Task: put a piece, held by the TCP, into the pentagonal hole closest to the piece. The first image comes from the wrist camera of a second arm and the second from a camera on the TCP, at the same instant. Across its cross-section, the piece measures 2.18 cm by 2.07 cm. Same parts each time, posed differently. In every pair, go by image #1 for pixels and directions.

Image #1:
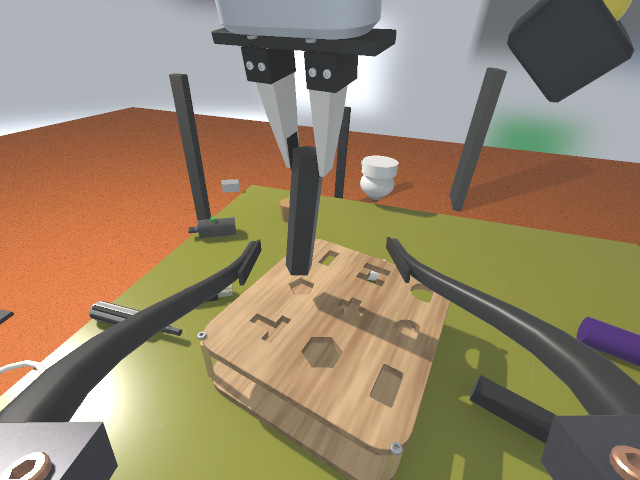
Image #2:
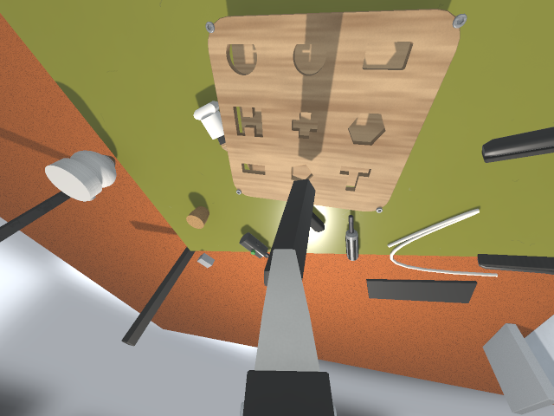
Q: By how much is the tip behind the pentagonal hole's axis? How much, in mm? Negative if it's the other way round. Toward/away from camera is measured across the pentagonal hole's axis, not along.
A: -4.3
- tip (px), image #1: (298, 267)
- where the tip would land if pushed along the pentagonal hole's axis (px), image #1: (298, 289)
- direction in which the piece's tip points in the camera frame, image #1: [-0.11, 0.81, 0.57]

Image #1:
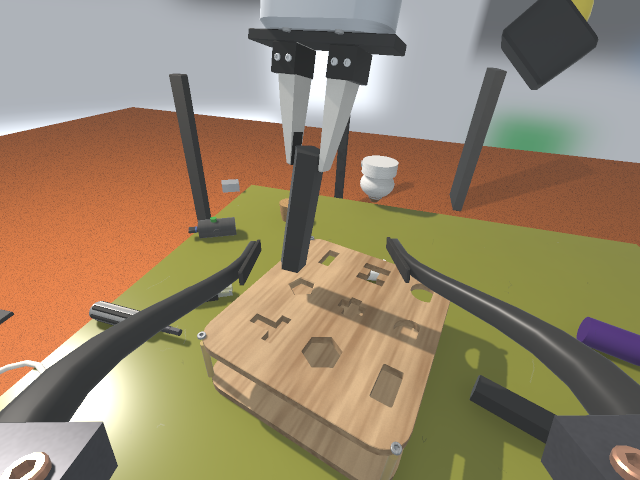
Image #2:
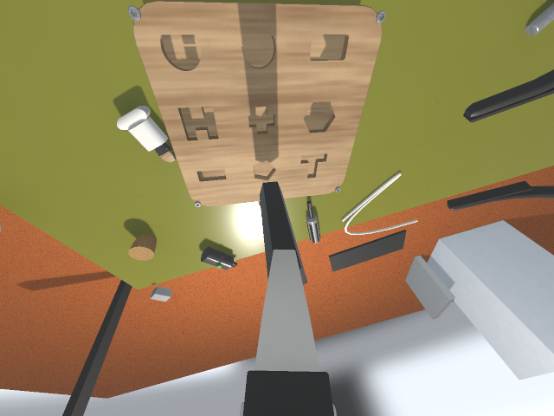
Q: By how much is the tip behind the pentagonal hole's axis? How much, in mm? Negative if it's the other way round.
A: 1.9
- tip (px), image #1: (292, 264)
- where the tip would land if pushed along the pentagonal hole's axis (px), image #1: (292, 284)
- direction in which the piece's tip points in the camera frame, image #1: [-0.17, 0.82, 0.55]

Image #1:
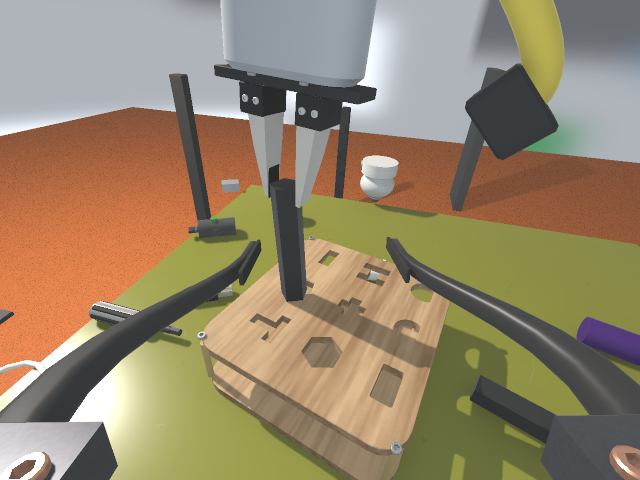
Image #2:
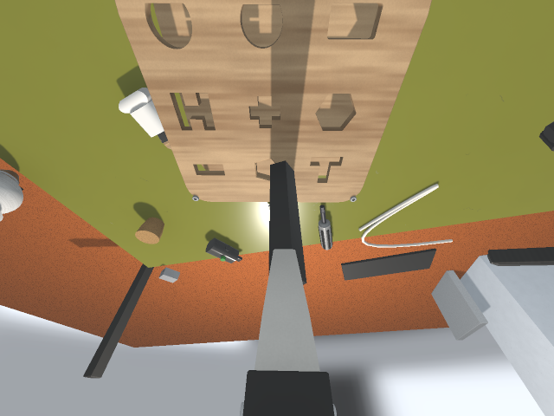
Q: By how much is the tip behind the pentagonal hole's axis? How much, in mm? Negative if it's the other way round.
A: -10.2
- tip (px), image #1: (294, 293)
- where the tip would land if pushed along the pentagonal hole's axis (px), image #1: (294, 294)
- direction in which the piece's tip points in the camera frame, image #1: [0.02, 0.85, 0.53]

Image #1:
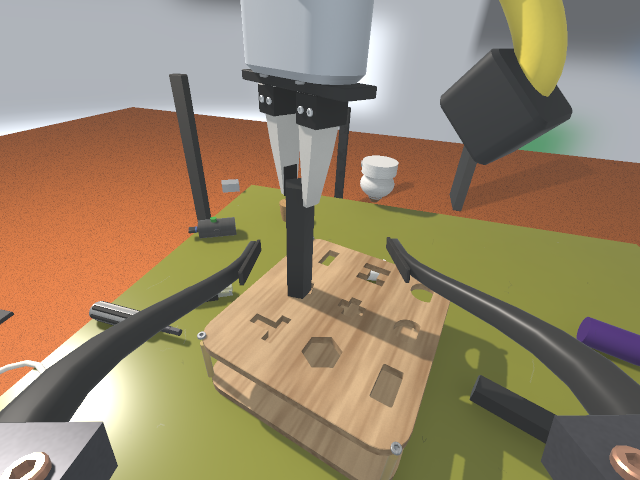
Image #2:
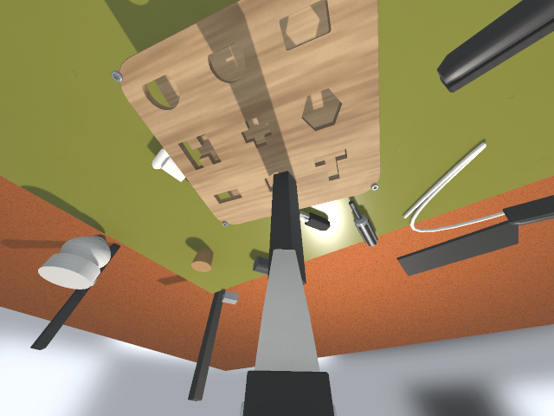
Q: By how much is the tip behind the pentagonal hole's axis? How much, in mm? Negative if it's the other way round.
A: -5.5
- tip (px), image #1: (298, 290)
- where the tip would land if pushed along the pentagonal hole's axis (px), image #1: (298, 290)
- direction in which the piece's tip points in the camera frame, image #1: [-0.04, 0.84, 0.54]
